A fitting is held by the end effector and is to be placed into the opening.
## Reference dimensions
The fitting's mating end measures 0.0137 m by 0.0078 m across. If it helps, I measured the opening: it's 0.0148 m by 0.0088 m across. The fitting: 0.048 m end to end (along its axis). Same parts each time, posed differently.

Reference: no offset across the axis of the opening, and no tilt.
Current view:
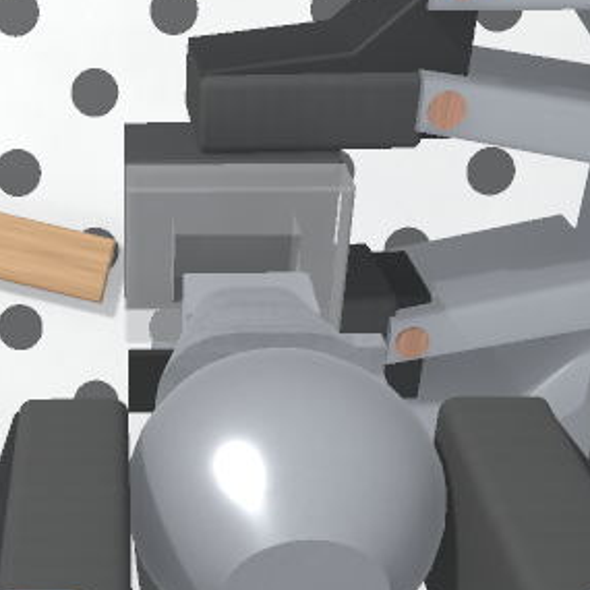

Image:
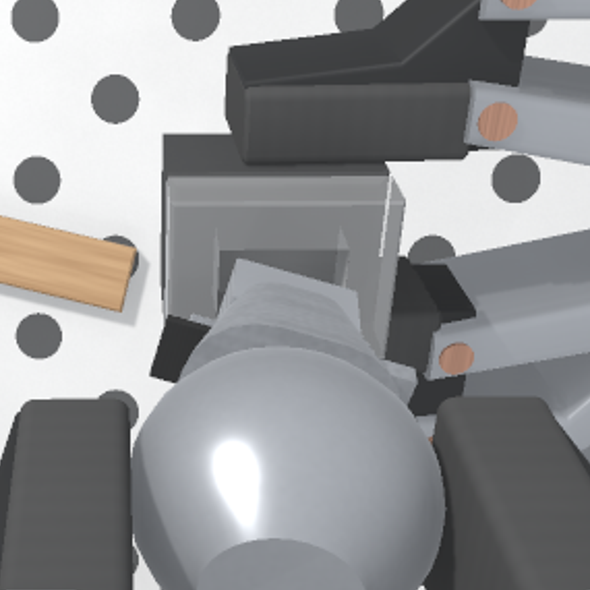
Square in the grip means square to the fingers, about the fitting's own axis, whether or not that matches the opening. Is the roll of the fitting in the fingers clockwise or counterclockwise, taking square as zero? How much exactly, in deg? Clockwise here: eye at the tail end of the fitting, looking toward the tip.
clockwise, 14.1 deg
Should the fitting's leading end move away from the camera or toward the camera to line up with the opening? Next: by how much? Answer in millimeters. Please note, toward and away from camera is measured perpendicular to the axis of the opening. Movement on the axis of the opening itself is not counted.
0 mm

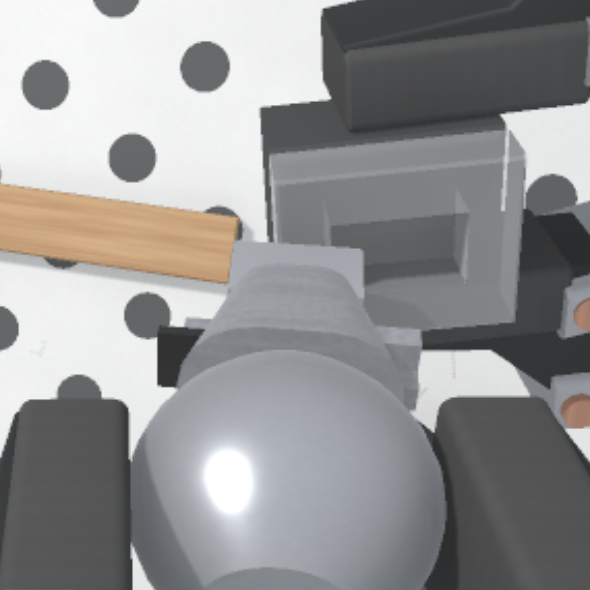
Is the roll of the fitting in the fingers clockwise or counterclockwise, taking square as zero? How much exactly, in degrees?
counterclockwise, 0.6 deg
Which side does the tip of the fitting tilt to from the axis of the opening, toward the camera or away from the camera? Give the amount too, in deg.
toward, 3.1 deg
